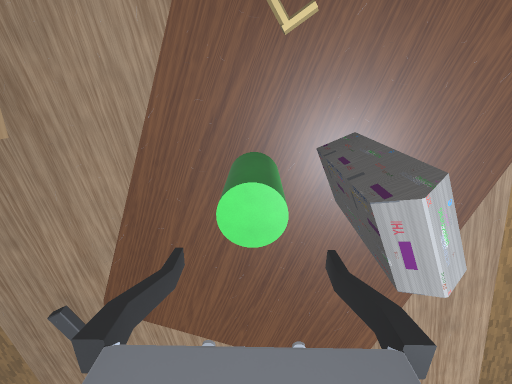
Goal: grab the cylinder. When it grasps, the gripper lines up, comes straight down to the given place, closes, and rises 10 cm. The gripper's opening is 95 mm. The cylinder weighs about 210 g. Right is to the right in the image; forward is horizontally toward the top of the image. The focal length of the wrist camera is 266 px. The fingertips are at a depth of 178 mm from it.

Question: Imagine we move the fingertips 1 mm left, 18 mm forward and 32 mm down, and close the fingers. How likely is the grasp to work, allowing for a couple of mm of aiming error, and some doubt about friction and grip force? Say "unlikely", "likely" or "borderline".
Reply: borderline
